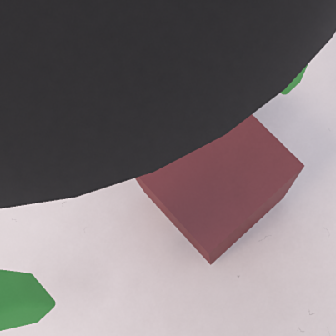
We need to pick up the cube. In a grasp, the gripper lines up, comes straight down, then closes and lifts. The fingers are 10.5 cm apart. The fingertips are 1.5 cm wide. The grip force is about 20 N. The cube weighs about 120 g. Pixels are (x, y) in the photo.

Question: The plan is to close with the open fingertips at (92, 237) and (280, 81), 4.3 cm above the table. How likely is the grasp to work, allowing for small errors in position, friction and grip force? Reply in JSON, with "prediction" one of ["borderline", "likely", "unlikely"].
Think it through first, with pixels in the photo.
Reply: Way in: clear.
The fingers overlap it by 0.9 cm from their tips.
Width at the pads: 5.1 cm
Once gripped, the pads press on it head-on.
Weight: about 120 g
Center of mass: (213, 181), 1.1 cm horizontally from the middle of where it's gripped
The pads can hold that.
Answer: {"prediction": "likely"}
